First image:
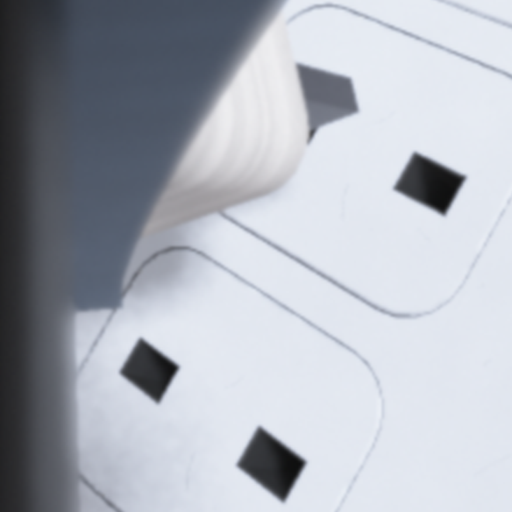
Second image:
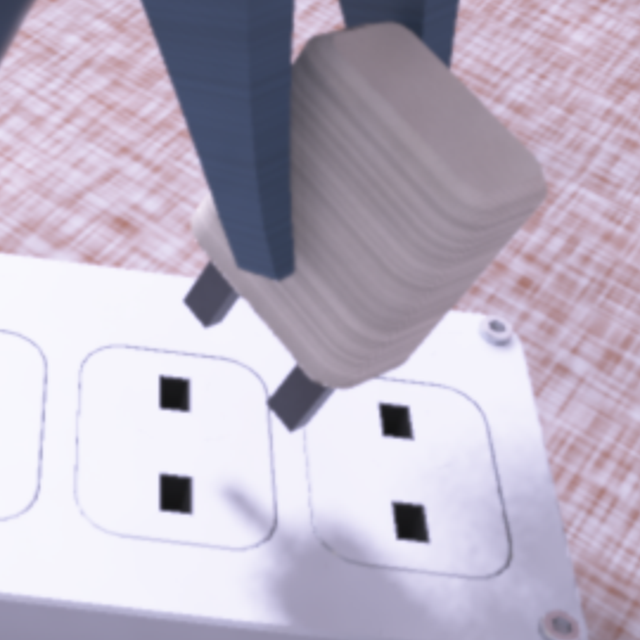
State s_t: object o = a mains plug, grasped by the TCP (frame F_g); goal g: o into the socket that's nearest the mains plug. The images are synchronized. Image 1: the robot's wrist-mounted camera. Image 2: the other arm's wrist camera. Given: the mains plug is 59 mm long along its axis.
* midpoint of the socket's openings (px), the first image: (359, 148)
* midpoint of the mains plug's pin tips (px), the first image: (253, 135)
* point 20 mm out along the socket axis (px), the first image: (296, 94)
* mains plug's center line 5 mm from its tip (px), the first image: (227, 131)
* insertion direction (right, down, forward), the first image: [0.46, 0.36, 0.81]
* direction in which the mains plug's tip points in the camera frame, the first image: [0.58, 0.12, 0.81]
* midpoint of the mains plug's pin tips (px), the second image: (241, 364)
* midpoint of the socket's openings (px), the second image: (175, 442)
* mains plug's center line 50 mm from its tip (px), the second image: (402, 149)
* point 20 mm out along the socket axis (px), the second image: (197, 364)
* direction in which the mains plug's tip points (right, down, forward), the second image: [-0.37, 0.67, 0.64]
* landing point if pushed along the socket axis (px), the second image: (214, 450)
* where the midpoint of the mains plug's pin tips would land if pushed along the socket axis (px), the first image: (329, 190)

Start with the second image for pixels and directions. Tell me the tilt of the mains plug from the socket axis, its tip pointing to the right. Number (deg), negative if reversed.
-15

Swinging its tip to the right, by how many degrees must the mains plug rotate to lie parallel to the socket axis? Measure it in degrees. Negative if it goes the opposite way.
15

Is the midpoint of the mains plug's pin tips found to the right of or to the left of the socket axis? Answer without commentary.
right

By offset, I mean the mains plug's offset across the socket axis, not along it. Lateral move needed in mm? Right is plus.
-6.8 mm

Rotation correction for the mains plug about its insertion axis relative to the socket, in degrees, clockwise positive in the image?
+41

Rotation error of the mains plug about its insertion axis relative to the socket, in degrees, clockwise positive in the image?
-41

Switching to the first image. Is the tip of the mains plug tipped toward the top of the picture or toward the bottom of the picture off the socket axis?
up
